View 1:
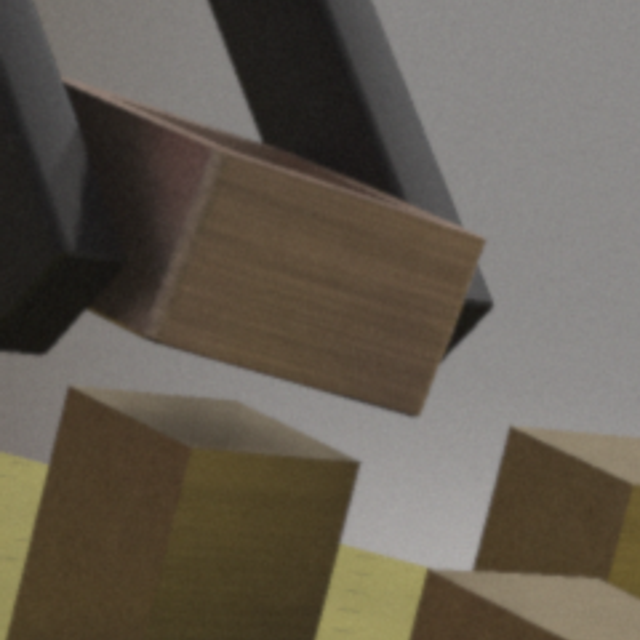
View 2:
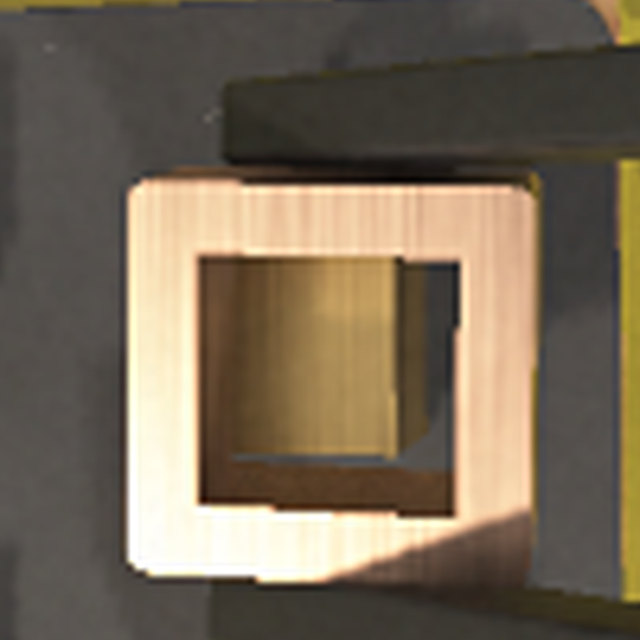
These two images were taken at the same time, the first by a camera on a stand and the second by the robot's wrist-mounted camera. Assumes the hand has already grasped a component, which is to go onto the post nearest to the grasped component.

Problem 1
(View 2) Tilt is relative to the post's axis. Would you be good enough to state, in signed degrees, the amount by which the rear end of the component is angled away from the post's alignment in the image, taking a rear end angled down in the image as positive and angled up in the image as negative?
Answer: +8°
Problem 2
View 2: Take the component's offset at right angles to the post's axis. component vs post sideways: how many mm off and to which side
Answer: 5 mm, right
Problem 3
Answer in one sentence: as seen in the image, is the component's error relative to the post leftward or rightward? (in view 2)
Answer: Its error is rightward.
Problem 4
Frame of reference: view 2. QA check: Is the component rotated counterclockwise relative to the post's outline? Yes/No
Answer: No
